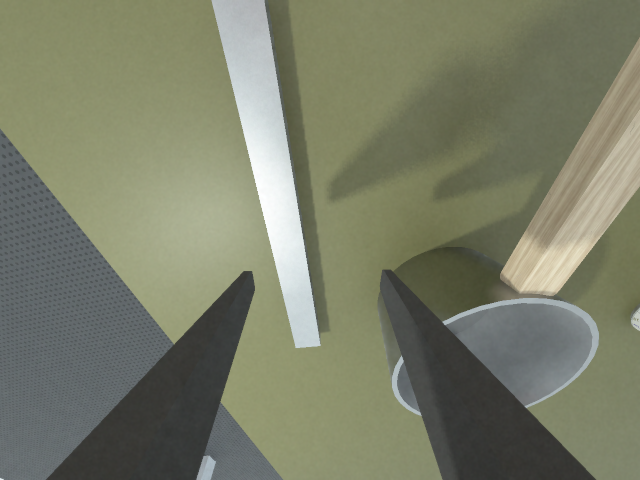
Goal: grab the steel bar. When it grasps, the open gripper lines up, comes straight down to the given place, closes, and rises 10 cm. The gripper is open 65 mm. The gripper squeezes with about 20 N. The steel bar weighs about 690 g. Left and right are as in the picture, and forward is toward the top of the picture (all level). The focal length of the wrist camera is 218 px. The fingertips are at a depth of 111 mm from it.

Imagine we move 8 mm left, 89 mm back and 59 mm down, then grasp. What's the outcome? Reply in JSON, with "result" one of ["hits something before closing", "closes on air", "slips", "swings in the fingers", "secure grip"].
{"result": "swings in the fingers"}

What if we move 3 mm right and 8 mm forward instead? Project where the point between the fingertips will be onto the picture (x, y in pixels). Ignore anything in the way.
(323, 264)

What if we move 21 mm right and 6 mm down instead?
(355, 271)
